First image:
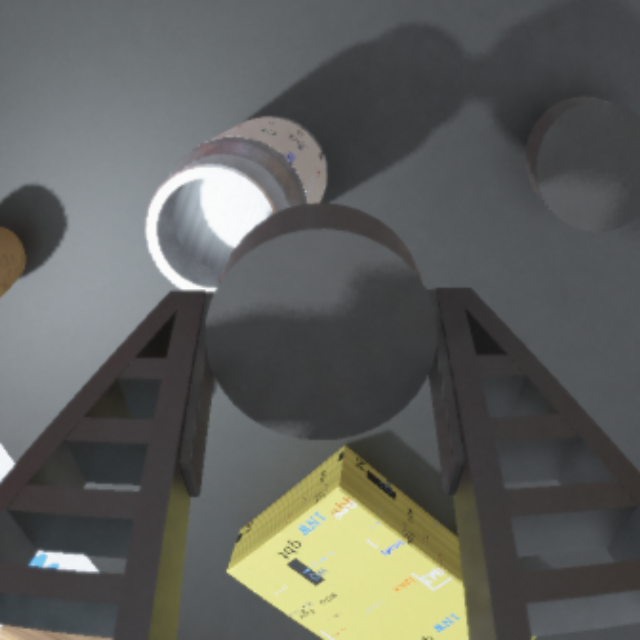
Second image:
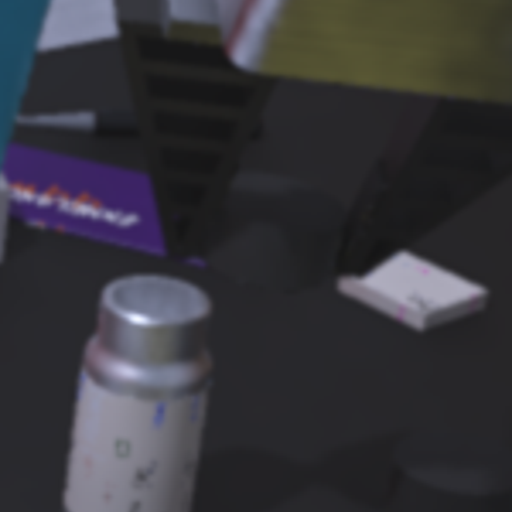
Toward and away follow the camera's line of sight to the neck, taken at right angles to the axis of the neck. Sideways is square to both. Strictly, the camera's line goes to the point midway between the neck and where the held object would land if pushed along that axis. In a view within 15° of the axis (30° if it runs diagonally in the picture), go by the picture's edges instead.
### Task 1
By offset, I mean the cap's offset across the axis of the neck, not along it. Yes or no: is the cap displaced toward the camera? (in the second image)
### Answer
Yes
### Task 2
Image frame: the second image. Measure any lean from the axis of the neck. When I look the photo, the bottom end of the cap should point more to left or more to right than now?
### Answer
right
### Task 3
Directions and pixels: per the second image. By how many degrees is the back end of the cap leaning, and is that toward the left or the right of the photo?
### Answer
6.2°, toward the right.
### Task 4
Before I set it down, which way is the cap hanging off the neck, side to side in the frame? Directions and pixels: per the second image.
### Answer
Right
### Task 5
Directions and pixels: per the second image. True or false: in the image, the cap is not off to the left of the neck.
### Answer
True
